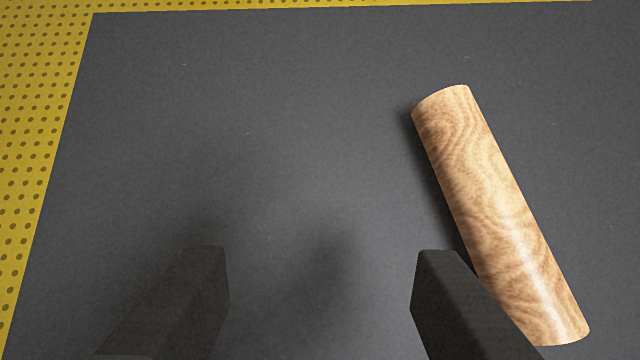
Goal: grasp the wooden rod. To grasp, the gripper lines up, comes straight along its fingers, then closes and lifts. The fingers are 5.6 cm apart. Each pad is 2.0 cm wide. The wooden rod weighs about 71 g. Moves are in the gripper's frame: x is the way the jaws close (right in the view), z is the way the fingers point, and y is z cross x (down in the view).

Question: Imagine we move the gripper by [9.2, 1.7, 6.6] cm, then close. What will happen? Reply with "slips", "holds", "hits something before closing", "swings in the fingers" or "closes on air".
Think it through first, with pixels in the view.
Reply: Open fingertips: [434, 226] and [534, 228]
Their height above the table: 0.9 cm
Way in: clear.
The fingers overlap it by 3.8 cm from their tips.
Width at the pads: 4.2 cm
Once gripped, the pads press on it head-on.
Weight: about 71 g
Center of mass: [484, 202]
The pads can hold that.
Answer: holds
